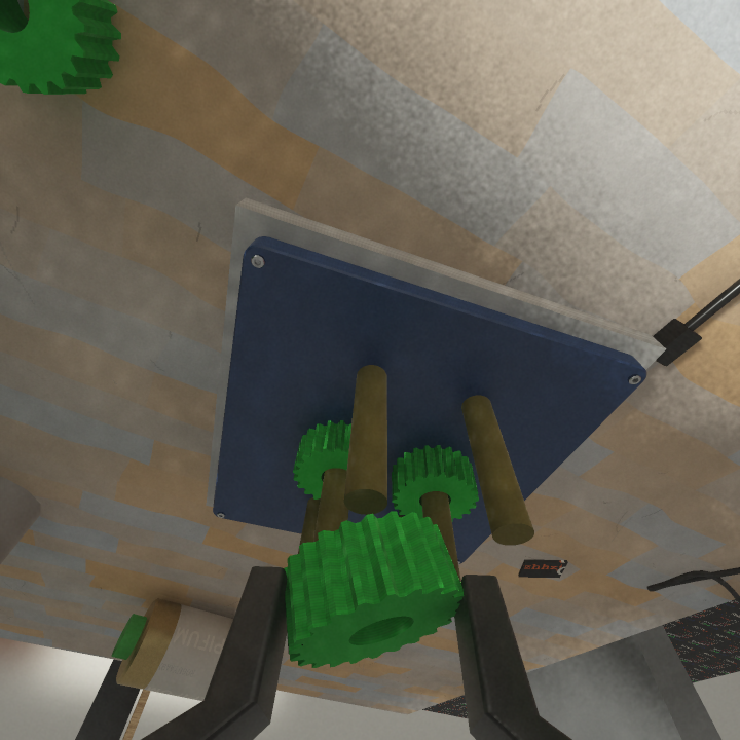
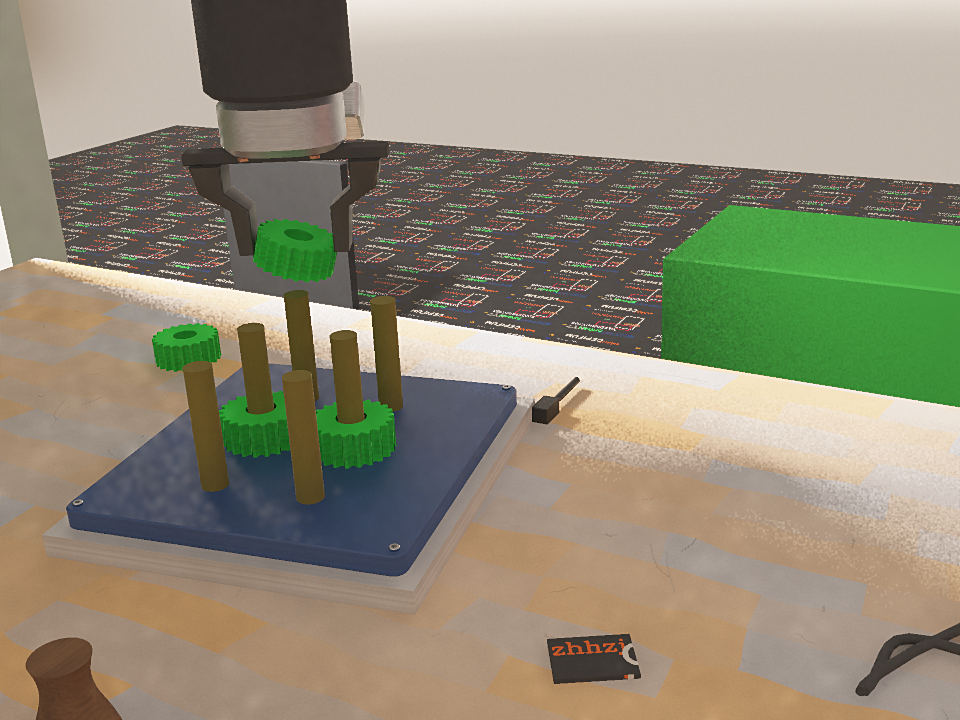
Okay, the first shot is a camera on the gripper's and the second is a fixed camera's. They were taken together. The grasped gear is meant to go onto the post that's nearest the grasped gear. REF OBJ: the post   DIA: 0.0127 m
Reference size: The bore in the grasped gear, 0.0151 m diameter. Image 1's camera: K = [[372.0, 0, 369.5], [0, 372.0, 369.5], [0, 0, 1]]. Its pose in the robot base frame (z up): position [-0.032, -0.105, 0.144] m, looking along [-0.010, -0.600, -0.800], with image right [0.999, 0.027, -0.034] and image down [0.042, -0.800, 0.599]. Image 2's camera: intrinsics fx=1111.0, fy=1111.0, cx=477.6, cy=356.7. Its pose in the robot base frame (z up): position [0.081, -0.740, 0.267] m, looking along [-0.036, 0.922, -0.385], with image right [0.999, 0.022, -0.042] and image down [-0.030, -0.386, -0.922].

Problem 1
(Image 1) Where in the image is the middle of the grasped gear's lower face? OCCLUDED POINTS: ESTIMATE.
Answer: (364, 556)

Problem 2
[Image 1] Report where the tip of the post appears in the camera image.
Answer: (365, 502)

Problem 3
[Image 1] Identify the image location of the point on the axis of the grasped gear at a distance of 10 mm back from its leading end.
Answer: (374, 598)

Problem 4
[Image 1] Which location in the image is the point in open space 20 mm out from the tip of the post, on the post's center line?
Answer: (362, 573)

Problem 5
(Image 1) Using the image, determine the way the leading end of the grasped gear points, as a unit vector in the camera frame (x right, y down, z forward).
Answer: [-0.25, -0.62, 0.74]

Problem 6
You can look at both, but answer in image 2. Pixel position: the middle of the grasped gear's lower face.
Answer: (293, 265)

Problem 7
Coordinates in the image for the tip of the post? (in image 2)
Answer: (295, 294)

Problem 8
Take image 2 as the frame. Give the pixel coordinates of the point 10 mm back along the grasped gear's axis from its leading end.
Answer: (296, 247)

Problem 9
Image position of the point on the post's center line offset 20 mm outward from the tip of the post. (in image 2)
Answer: (291, 256)

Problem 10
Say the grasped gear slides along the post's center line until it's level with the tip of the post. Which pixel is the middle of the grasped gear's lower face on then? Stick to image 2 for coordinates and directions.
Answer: (296, 294)

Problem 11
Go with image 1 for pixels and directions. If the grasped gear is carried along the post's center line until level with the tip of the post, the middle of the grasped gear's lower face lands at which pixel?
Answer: (366, 502)

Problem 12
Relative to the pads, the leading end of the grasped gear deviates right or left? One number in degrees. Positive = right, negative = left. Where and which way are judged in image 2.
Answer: -16

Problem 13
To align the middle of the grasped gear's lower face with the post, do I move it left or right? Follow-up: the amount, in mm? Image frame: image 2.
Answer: left, 0.3 mm

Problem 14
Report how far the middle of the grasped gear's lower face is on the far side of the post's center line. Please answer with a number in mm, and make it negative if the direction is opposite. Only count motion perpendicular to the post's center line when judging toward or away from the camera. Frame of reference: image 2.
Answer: -0.3

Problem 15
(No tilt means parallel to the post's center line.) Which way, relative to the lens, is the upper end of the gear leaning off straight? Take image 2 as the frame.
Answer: Toward the lens

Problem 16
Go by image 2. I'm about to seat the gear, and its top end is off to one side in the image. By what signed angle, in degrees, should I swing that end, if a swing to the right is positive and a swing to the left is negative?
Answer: -15°

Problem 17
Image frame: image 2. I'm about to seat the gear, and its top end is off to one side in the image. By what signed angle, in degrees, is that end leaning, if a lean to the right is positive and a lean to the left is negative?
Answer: 15°
